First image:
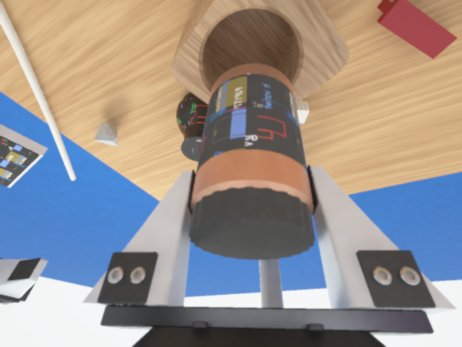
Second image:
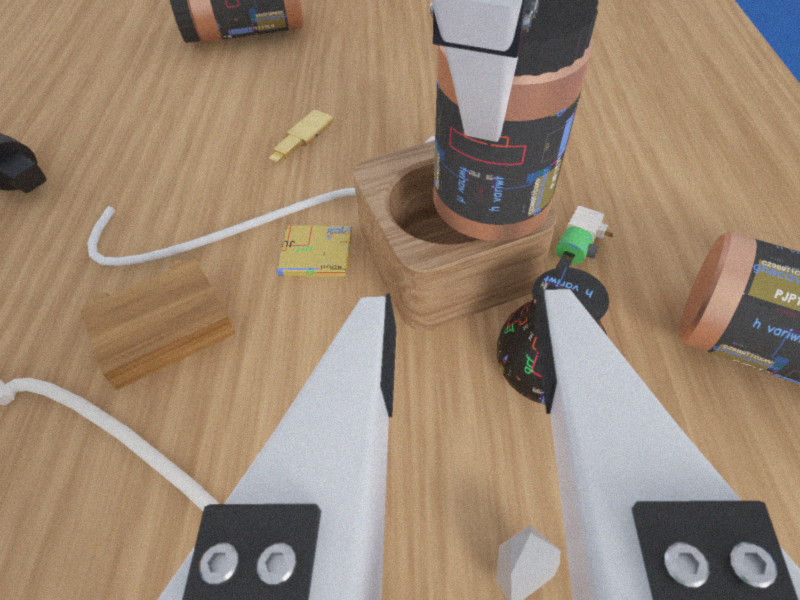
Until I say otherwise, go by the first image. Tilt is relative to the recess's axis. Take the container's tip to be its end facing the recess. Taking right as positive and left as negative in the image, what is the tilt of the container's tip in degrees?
2°
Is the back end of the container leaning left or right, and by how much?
Left, 2°
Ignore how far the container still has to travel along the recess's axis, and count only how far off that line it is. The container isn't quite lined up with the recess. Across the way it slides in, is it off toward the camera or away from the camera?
away
